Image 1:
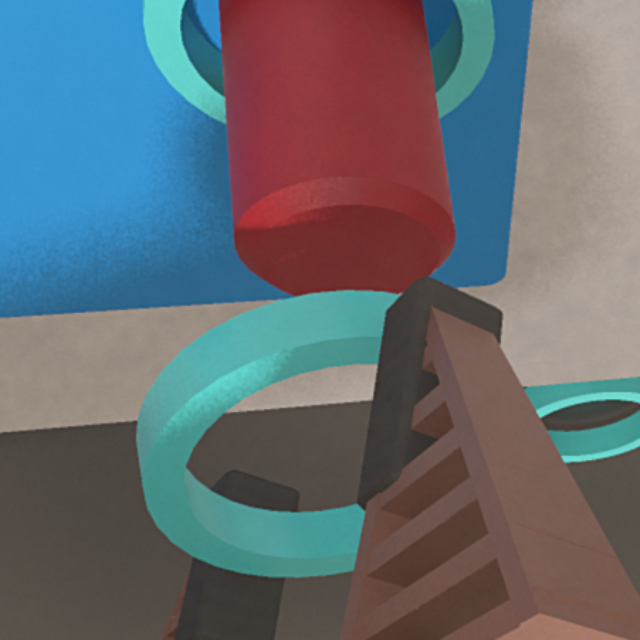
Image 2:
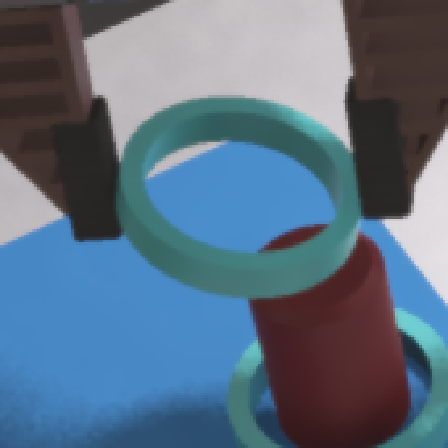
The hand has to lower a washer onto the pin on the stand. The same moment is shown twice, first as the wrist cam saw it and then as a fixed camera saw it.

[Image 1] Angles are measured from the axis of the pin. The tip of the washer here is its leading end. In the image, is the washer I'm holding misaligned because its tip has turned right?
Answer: No
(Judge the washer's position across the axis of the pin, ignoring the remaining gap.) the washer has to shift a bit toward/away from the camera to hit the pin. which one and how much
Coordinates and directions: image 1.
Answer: toward, 9.4 mm
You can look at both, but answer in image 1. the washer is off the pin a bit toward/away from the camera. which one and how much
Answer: away, 9.4 mm
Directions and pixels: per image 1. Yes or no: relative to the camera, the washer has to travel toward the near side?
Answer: Yes
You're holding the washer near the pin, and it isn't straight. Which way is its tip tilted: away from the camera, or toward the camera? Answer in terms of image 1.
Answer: away
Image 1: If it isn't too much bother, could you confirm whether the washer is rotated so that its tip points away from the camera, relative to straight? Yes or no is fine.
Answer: Yes
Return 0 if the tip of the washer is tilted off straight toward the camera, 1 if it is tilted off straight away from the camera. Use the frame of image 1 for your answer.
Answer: 1
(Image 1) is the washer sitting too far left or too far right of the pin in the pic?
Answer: too far left
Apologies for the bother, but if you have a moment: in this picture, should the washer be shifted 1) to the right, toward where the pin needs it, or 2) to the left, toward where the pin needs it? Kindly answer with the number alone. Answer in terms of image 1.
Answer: 1
